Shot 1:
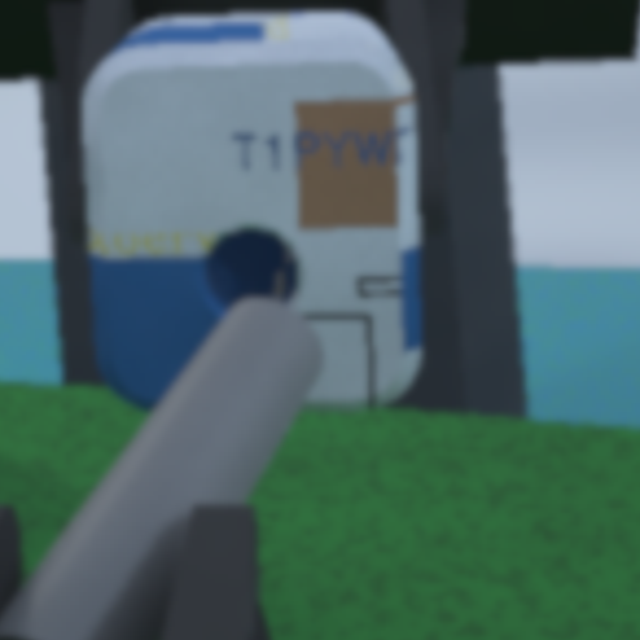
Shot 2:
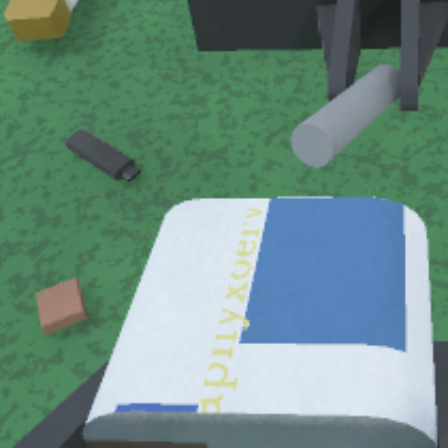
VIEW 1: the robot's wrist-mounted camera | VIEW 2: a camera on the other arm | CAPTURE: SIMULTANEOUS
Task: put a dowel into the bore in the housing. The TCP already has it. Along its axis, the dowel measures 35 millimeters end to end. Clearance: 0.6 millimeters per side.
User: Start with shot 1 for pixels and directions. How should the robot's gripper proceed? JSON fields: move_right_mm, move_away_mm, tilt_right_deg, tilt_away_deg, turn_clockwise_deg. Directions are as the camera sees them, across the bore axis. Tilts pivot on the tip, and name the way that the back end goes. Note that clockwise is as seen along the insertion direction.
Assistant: {"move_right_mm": -2.2, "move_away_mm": 4.0, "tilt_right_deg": 20, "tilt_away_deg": -17, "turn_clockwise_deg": 0}
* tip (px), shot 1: (272, 345)
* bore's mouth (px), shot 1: (251, 275)
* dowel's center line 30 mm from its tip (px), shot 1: (84, 628)
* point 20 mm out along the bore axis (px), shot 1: (245, 344)
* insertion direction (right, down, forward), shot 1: [0.08, -0.11, 0.99]
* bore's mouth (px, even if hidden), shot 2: (310, 302)
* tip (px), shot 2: (311, 145)
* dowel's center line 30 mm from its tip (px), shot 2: (377, 90)
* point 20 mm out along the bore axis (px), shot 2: (322, 203)
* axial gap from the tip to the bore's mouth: 31 mm
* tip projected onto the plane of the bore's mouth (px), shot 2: (289, 286)
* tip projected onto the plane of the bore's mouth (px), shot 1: (275, 239)

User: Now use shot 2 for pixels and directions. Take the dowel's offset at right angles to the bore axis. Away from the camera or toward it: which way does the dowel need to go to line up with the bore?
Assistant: away

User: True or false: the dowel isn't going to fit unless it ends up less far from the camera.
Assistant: False

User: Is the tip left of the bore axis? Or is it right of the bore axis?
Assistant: left
